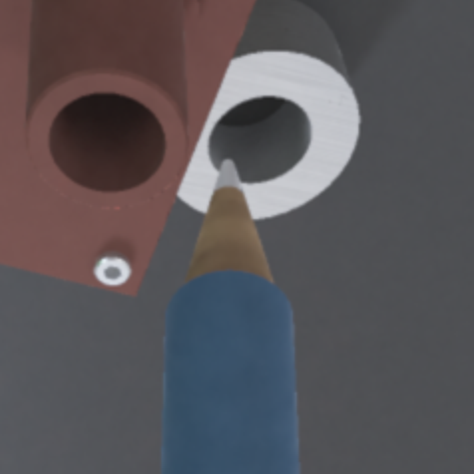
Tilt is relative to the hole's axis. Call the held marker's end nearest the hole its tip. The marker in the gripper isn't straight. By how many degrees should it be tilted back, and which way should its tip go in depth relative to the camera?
2°, tip toward the camera

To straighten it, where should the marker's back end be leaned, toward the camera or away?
It should be leaned away from the camera.

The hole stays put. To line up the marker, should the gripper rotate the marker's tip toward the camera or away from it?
Rotate the tip 2° toward the camera.

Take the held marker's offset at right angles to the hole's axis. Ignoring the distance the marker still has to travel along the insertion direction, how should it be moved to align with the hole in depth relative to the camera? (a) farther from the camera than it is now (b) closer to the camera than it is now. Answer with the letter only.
a

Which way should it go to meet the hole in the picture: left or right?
Left

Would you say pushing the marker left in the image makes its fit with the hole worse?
No

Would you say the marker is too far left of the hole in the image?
No

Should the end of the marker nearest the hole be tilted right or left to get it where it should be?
left
